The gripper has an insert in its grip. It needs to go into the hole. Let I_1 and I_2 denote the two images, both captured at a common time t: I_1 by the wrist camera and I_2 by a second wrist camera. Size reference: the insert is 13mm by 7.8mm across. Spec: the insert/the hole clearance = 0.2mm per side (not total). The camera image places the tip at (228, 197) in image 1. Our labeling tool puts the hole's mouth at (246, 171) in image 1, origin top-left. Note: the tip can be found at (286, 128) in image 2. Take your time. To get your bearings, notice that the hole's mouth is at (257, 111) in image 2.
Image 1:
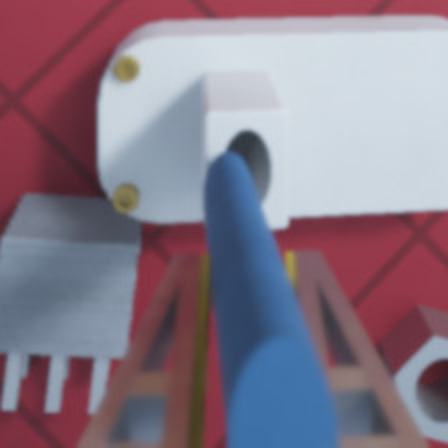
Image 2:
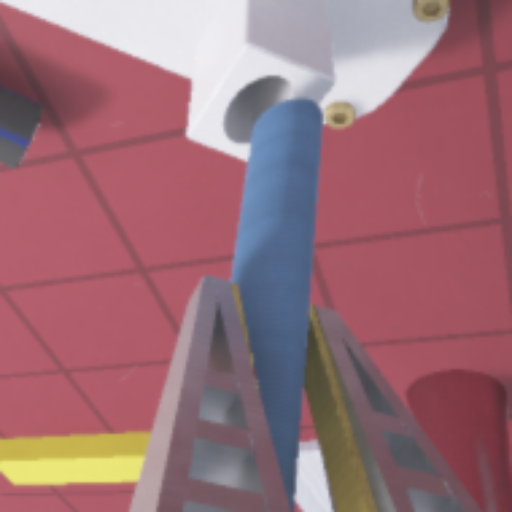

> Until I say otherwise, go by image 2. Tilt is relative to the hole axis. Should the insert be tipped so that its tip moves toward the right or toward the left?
Its tip should move toward the left.
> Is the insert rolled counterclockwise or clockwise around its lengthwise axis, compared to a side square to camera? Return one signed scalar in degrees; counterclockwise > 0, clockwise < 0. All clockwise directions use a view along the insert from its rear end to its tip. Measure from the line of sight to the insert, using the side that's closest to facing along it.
-25
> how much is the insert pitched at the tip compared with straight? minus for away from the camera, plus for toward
+8°
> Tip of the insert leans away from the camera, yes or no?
No
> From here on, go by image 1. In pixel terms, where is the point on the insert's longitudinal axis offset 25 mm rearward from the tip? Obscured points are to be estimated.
(243, 265)
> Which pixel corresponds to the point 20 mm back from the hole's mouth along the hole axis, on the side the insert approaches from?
(260, 242)
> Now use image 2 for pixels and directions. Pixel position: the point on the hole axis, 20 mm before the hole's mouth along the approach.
(255, 220)
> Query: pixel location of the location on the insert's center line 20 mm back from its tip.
(272, 258)
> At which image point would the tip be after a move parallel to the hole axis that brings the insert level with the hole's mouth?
(285, 109)
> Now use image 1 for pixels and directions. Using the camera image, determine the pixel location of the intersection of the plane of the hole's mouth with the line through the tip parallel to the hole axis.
(226, 185)
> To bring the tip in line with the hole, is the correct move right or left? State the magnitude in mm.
3.5 mm right
